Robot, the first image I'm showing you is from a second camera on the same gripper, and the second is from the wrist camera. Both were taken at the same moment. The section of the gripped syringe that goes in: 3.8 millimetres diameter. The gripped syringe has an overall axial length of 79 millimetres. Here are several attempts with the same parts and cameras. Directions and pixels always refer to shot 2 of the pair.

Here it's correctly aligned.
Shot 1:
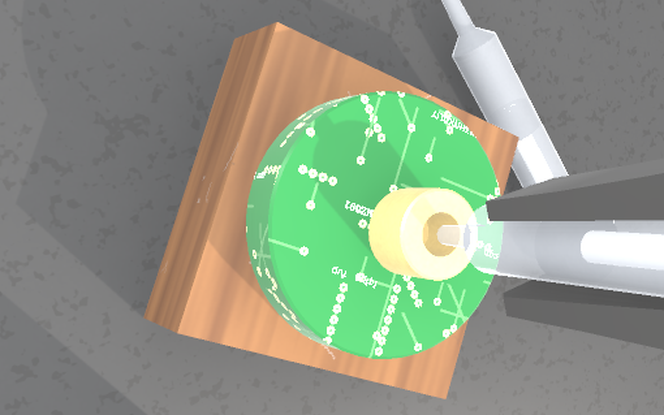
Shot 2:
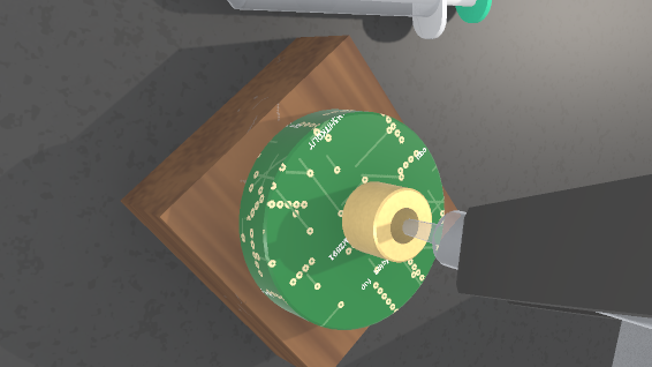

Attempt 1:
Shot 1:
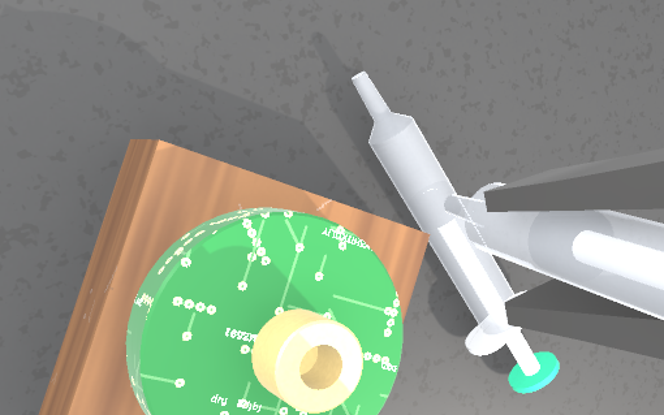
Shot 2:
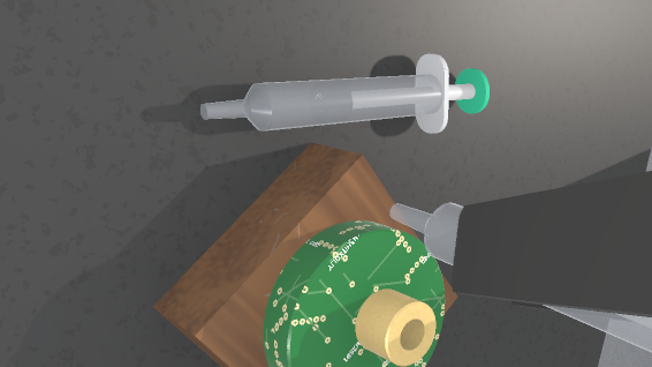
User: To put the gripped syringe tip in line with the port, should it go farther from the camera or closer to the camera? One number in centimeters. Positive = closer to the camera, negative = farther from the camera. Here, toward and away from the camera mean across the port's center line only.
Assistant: -2.31
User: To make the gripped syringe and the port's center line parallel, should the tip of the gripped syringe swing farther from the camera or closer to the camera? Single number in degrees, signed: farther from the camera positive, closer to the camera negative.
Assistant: 5
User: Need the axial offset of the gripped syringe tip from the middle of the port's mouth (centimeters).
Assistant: 0.61 cm
